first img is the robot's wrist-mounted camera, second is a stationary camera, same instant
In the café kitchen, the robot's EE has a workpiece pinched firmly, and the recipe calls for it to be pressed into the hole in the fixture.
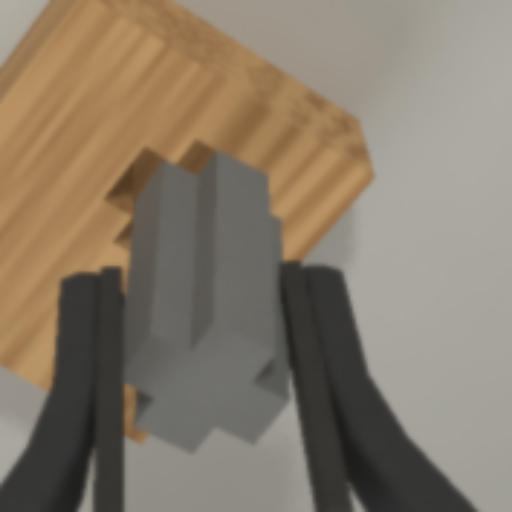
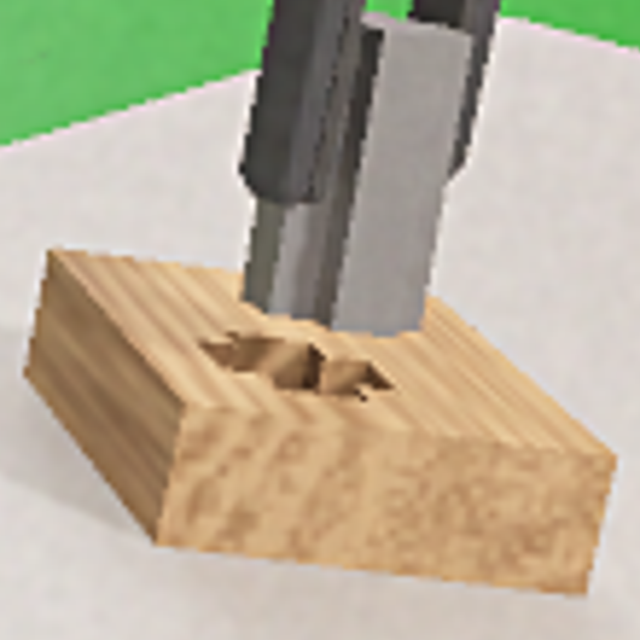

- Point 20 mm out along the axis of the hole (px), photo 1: (187, 313)
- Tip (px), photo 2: (329, 316)
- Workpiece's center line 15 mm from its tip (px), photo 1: (205, 298)
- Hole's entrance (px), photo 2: (295, 365)
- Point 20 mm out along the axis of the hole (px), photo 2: (338, 164)

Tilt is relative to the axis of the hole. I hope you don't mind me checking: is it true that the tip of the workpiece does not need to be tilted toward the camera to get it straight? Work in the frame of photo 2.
Yes

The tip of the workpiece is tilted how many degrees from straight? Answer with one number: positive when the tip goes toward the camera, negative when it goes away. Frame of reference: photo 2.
+5°

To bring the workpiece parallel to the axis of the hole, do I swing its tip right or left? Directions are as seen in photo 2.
Left
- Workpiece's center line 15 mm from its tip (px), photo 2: (357, 159)

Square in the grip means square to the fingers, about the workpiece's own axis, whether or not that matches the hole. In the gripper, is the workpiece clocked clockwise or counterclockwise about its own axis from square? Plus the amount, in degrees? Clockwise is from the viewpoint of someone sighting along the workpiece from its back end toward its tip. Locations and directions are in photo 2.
31° clockwise
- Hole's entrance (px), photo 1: (183, 209)
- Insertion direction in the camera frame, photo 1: [0.03, -0.35, 0.94]
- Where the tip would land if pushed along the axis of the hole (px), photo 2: (314, 382)
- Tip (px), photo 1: (208, 209)
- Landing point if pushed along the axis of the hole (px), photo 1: (206, 178)

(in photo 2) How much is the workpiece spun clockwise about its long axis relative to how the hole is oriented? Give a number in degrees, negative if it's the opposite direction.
-5

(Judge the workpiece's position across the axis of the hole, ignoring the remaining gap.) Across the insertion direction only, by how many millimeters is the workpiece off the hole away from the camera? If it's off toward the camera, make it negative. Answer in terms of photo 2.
-4.5 mm

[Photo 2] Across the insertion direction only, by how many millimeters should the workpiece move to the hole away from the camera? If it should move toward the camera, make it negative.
+4.5 mm

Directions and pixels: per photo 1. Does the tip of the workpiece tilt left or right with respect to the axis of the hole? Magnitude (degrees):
3° right

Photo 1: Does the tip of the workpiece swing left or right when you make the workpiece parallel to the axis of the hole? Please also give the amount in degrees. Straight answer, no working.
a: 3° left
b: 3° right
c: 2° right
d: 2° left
a
